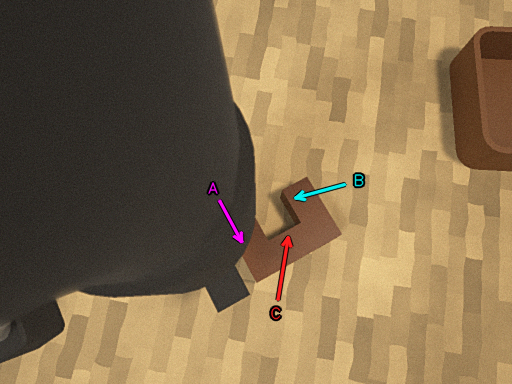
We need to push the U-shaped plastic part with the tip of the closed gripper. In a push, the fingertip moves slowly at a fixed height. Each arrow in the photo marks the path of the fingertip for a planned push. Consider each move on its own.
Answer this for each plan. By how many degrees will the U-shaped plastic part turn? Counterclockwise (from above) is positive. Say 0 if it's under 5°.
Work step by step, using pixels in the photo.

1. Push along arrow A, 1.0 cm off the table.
Center of mass: [283, 233]
Path: [219, 201] to [241, 241]
Looking along the push, its line passes 3.1 cm right of the center of mass.
Pushing on the right turns it counterclockwise.
Answer: 22

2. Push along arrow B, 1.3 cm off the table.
Center of mass: [283, 233]
Path: [344, 184] to [296, 197]
Looking along the push, its line passes 2.5 cm right of the center of mass.
Pushing on the right turns it counterclockwise.
Answer: 14
